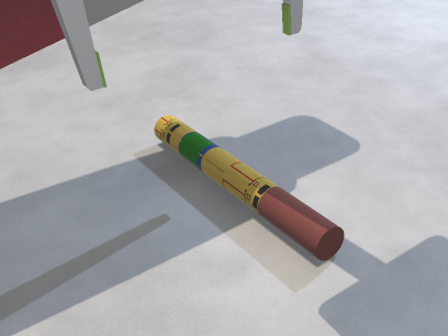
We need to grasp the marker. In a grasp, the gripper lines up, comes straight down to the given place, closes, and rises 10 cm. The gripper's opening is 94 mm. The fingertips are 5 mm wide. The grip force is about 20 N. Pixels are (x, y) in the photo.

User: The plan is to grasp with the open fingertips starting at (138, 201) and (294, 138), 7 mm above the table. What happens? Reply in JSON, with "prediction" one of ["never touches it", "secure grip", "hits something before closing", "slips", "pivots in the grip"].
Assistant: {"prediction": "secure grip"}
